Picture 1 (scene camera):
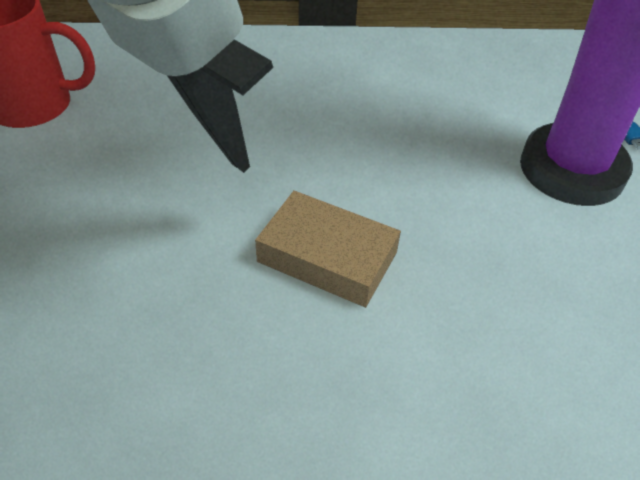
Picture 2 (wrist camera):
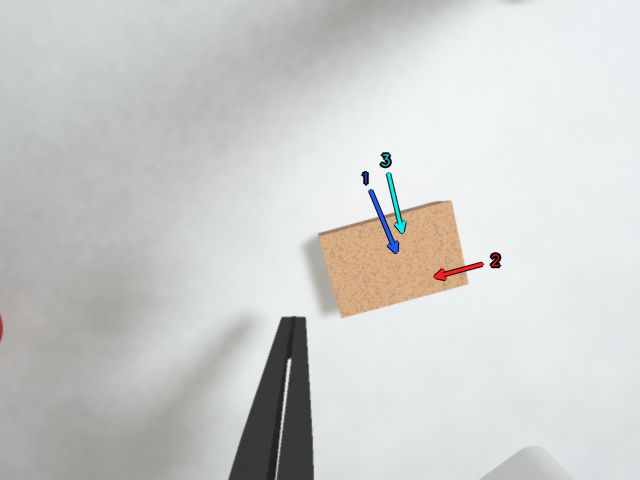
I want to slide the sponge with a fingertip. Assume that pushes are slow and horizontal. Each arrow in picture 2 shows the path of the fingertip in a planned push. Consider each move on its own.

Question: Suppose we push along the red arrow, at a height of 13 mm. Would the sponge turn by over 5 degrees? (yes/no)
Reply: yes

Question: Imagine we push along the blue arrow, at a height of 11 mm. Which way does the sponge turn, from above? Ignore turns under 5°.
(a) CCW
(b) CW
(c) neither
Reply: b
